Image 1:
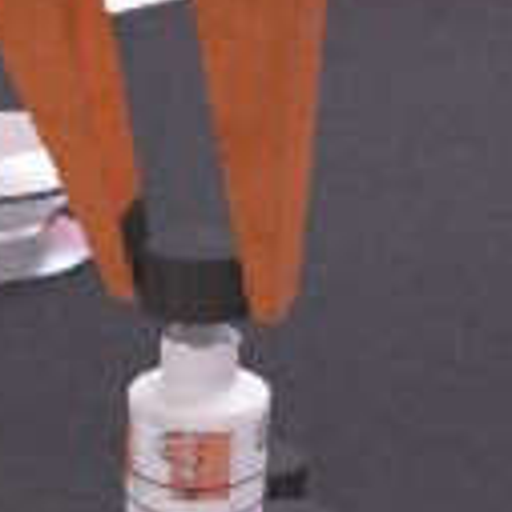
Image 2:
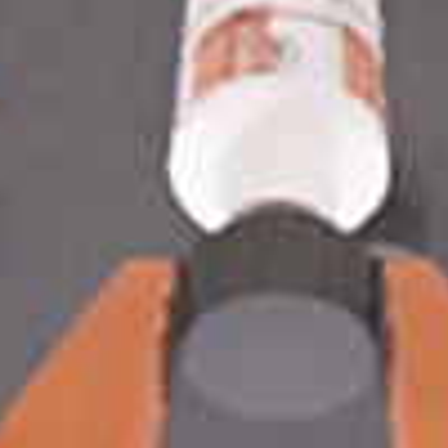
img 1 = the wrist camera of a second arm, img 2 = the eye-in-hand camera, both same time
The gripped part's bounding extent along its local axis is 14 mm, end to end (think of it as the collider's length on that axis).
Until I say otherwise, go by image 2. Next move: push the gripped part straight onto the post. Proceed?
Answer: Yes. It's lined up and straight, so guide it straight on.
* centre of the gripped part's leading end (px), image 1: [200, 307]
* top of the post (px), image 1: [200, 334]
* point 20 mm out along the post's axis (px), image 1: [203, 245]
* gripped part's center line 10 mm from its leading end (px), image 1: [202, 262]
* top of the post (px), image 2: [278, 238]
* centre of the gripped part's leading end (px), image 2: [280, 273]
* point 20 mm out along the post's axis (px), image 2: [275, 355]
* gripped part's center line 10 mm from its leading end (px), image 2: [279, 332]
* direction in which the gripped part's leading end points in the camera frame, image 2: [0.00, -0.65, 0.76]
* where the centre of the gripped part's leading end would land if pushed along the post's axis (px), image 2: [280, 238]
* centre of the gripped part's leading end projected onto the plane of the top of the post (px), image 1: [199, 334]
